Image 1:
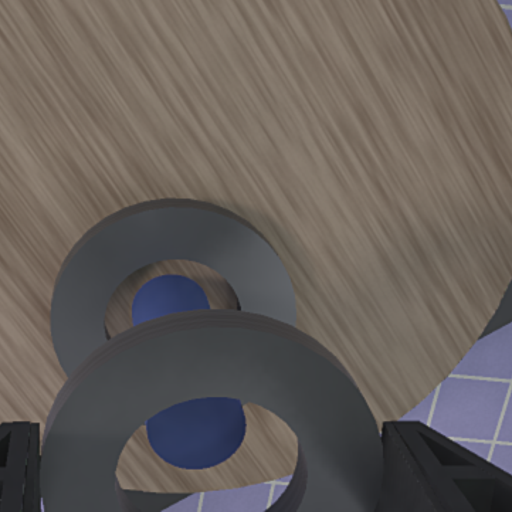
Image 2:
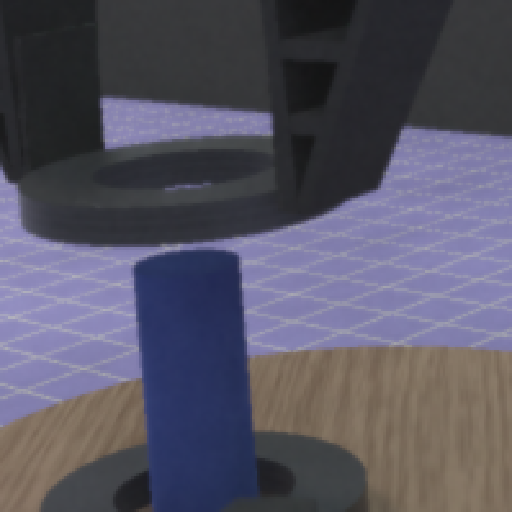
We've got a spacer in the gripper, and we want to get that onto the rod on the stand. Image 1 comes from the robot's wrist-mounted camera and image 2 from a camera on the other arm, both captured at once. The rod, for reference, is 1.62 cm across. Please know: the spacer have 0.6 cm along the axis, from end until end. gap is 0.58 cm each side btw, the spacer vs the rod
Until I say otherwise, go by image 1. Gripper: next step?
It's lined up and straight, so push it straight on.
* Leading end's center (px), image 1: x=205, y=455
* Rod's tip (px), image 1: x=196, y=427
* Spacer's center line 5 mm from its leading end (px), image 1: x=210, y=477
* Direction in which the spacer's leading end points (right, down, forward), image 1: [0.00, -0.31, 0.95]
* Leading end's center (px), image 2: x=187, y=204
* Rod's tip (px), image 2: x=186, y=262
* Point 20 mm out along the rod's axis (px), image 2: x=175, y=132
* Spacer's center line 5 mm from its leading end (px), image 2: x=185, y=172
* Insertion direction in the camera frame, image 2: [0.07, 0.99, 0.09]
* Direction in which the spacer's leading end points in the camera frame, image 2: [0.07, 0.99, 0.09]
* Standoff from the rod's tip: 8.6 mm
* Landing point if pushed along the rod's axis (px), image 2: x=192, y=260
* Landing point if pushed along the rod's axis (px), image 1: x=197, y=421
